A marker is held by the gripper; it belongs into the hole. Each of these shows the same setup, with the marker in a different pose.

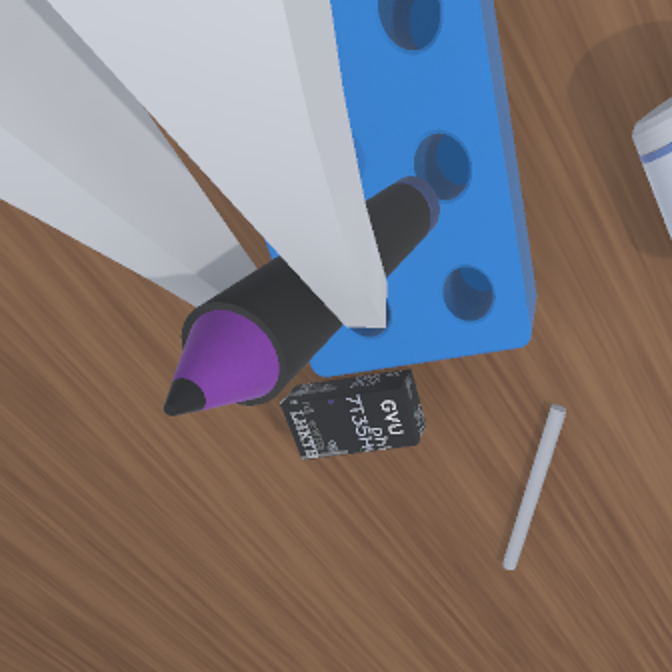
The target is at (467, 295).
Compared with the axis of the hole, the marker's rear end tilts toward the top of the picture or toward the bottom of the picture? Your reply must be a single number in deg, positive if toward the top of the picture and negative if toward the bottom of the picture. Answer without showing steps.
-2
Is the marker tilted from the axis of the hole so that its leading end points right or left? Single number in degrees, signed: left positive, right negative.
-2
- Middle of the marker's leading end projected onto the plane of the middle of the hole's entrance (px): (433, 192)

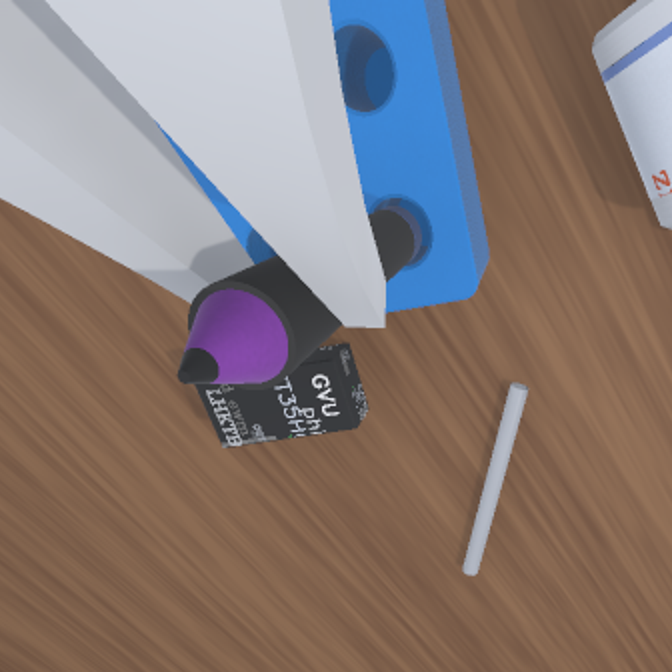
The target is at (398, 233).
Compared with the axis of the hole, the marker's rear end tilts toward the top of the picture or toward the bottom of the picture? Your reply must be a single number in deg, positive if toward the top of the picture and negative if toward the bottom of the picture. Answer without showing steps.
0
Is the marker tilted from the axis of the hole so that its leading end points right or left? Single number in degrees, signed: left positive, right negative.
0
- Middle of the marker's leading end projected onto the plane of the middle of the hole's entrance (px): (398, 233)

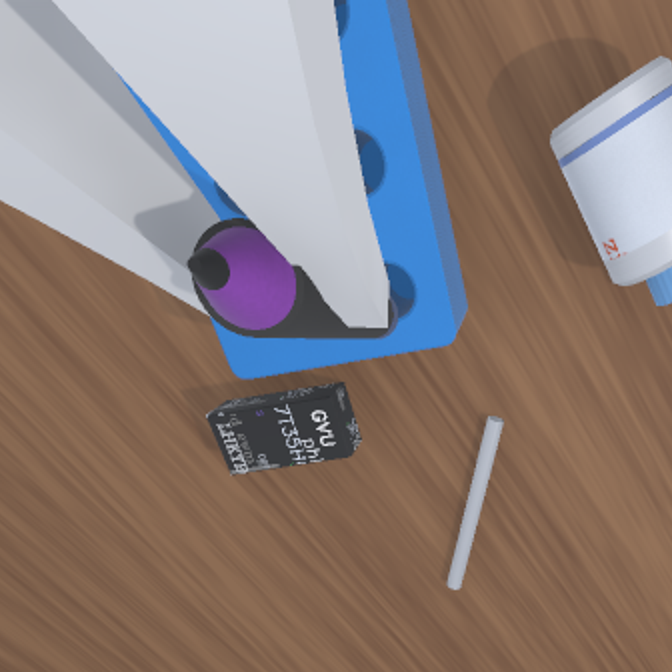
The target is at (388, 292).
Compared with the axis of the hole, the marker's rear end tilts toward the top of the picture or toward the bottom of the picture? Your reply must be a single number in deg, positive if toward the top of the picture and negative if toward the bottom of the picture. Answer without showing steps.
11
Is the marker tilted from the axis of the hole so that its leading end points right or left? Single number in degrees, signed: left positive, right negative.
4
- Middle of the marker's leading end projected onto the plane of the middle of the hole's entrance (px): (393, 297)

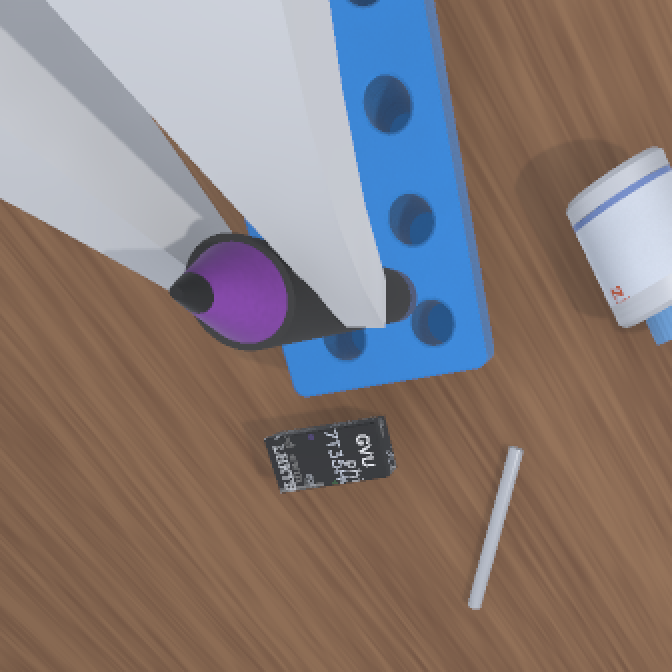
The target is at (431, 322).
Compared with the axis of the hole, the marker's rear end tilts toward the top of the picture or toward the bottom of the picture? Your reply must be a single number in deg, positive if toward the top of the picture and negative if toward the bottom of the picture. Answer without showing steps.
-2
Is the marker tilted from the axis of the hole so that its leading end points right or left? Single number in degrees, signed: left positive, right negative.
1
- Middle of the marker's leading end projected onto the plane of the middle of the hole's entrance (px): (430, 302)

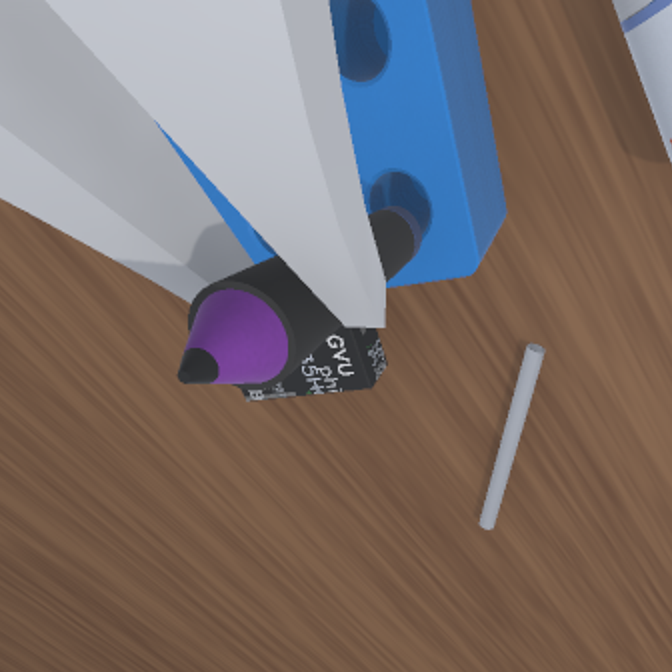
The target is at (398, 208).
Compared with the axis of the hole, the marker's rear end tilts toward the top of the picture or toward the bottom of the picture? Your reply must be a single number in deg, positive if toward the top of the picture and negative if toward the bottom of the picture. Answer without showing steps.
8
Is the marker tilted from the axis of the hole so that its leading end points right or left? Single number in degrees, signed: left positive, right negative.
6
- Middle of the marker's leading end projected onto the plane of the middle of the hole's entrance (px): (400, 231)
